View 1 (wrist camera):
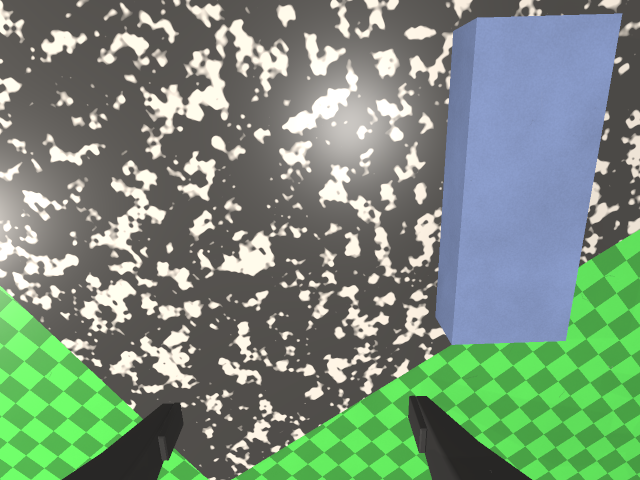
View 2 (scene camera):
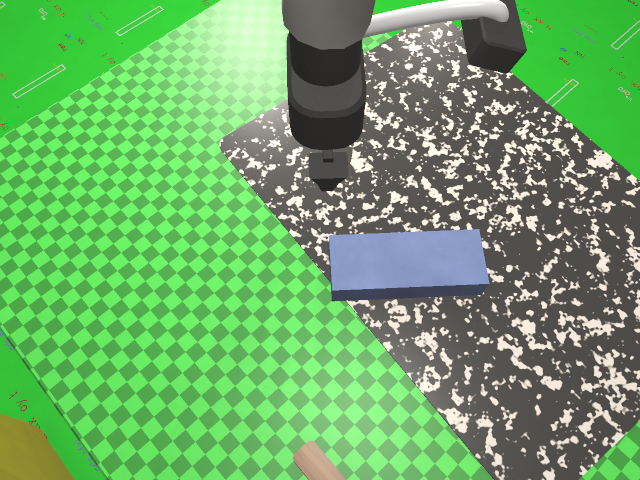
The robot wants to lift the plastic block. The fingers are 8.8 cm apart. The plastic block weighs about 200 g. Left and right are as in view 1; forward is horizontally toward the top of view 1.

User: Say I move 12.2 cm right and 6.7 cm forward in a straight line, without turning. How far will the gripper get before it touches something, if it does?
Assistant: All the way
